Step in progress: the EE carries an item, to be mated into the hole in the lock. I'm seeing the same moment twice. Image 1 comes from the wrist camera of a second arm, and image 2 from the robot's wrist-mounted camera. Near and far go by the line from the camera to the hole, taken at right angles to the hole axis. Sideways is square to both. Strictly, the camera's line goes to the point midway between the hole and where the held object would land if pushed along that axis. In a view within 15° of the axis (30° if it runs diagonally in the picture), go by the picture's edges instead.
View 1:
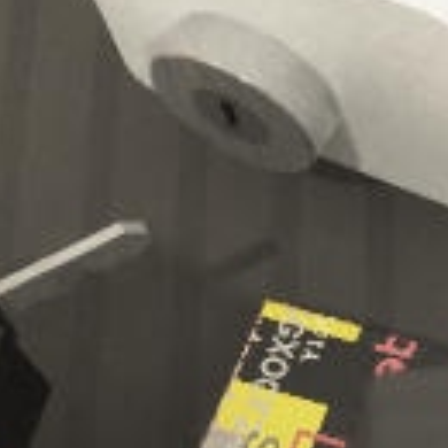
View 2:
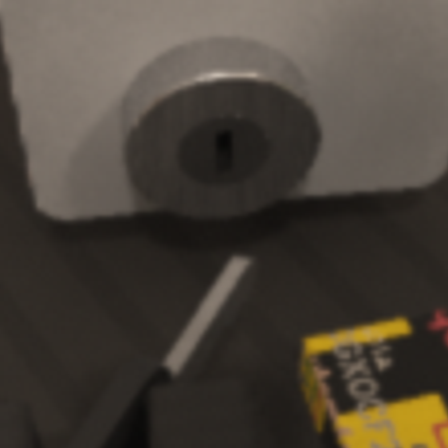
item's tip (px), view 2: (250, 264)
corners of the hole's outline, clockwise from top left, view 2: (215, 131), (232, 130), (231, 171), (216, 172)
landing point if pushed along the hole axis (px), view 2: (223, 139)
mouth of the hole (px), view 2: (224, 151)
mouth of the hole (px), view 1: (231, 116)
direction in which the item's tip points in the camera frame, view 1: [0.85, -0.47, 0.25]
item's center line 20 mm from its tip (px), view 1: (23, 292)
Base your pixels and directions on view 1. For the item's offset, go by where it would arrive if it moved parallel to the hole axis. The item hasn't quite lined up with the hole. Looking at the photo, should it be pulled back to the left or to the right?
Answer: It should be pulled back to the right.
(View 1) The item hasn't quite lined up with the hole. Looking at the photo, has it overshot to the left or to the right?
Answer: It has overshot to the left.
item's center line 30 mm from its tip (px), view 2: (138, 438)
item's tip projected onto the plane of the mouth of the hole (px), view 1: (227, 107)
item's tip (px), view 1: (147, 231)
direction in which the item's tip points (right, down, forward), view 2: [0.50, -0.72, 0.48]
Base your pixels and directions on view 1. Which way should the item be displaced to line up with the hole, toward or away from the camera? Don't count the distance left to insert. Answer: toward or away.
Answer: away
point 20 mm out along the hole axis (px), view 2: (245, 252)
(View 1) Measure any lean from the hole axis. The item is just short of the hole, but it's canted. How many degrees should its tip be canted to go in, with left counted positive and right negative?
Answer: +30°
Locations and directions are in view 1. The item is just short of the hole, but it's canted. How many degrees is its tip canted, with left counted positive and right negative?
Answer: -30°
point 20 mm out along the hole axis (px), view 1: (166, 216)
